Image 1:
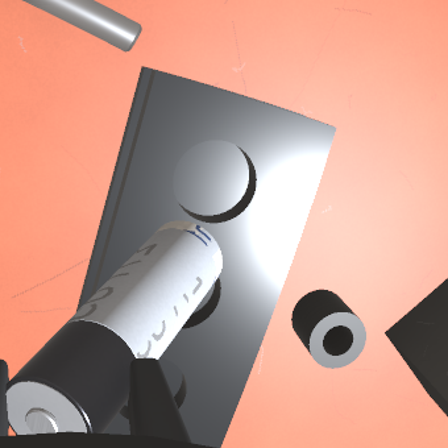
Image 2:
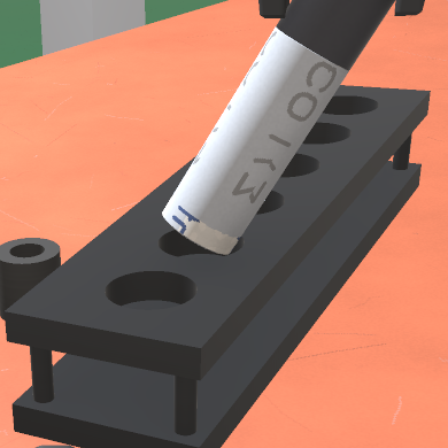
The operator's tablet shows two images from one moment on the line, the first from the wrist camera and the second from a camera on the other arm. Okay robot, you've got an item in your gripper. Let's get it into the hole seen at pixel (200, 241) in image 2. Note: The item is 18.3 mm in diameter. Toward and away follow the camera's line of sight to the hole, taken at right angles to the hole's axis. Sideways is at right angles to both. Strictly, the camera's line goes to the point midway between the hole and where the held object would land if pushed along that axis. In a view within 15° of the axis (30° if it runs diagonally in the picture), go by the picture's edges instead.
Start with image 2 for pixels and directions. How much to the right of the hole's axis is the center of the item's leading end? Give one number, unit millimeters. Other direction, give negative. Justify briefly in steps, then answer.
Tip at (195, 233), hole at (200, 241)
Gap along the axis ≈ 7.0 mm
Pushed straight in, it lands at (195, 261)
Its miss has a component of 5.6 px left
Scale that way ≈ 4.26 px/mm
Offset = 5.6 / 4.26 = 1.3 mm
=> -1.3
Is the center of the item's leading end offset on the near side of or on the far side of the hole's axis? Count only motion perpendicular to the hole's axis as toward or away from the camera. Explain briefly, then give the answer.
Image 2: tip at (195, 233), hole at (200, 241)
Image 1: tip at (186, 255), hole at (181, 291)
Let g be the gap along the axis, d the offset away from image 2's camera, and s the offset to the right in image 2
s ≈ -1.3 mm
In image 2 it looks 1.9 mm out along the axis: 0.92 g + 0.39 d = 1.9
In image 1 it looks -7.4 mm out along the axis: 0.38 g + 0.89 d - 0.26 s = -7.4
Solving: g = 7.0 mm, d = -11.7 mm
=> Near side
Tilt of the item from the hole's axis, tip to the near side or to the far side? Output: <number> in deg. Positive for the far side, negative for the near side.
-8
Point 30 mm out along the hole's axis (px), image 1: (201, 341)
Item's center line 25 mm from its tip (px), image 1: (143, 306)
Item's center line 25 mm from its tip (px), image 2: (256, 137)
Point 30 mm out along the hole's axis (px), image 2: (203, 119)
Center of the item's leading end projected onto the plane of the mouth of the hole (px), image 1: (182, 246)
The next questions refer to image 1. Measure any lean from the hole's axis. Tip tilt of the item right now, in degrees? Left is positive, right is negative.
-32°
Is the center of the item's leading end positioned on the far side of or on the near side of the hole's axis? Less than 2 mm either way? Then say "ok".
Near side
